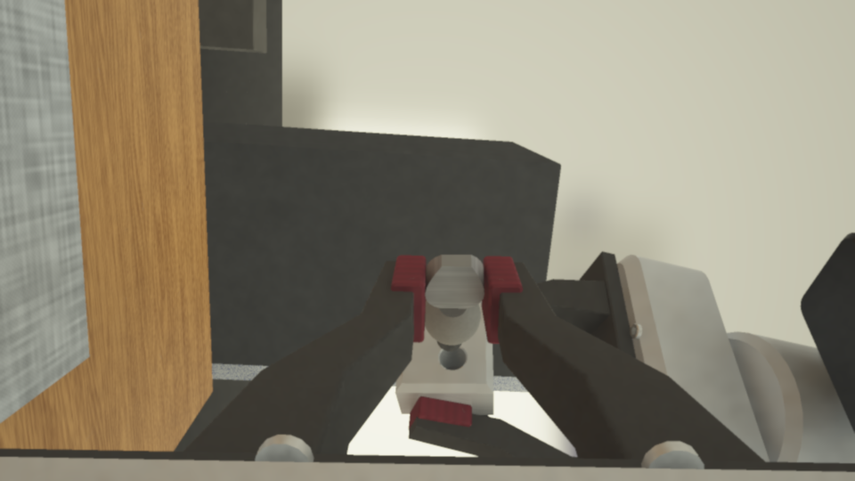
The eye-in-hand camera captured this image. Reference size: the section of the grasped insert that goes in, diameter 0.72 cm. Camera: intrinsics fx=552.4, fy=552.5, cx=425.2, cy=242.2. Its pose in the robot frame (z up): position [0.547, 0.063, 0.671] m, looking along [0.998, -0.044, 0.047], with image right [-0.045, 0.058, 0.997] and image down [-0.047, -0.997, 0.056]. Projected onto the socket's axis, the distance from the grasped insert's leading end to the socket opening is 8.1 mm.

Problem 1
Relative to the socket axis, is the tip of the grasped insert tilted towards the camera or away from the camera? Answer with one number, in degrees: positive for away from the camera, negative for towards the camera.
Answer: 16

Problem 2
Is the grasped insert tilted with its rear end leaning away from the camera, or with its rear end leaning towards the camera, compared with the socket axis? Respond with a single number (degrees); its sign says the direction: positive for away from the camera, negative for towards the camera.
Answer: -16

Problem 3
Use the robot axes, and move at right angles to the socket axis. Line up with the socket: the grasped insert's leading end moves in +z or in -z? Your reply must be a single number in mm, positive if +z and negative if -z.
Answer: 0

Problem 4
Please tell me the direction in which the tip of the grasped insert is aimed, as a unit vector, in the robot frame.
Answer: [0.88, -0.47, 0.08]

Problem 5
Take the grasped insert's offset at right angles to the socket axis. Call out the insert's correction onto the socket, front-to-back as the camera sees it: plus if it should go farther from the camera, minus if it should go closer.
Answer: -1 mm

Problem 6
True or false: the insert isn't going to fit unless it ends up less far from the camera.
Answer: True

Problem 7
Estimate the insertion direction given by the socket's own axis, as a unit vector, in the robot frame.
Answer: [0.72, -0.68, 0.16]

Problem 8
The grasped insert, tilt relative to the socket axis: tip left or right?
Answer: Left

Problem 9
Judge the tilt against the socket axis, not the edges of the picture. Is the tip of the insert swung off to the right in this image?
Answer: No.

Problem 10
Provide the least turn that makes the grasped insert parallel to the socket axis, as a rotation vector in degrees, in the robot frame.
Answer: [-1, -5, -15]

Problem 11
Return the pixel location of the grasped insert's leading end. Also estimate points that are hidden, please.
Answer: (449, 338)

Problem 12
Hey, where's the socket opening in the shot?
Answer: (452, 357)

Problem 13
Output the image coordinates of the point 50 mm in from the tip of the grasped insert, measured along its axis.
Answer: (456, 267)

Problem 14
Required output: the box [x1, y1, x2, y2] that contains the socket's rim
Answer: [439, 345, 466, 369]

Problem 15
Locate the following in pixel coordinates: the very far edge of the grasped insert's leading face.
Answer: (448, 326)

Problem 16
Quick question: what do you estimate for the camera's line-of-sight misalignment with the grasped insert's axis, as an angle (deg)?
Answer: 16 degrees

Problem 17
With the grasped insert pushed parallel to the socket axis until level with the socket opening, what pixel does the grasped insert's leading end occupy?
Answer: (451, 353)
